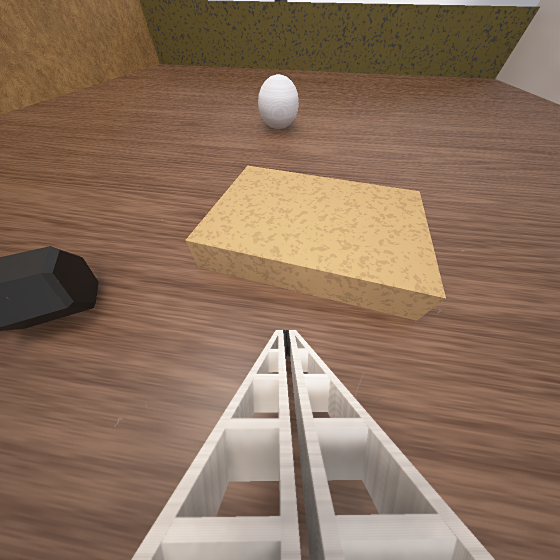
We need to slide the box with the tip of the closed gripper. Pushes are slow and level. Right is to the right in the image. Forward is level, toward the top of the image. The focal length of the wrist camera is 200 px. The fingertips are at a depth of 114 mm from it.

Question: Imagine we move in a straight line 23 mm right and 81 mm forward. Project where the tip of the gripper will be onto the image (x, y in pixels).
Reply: [311, 238]

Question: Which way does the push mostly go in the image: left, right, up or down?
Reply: up

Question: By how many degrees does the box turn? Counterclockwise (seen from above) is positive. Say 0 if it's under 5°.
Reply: 0
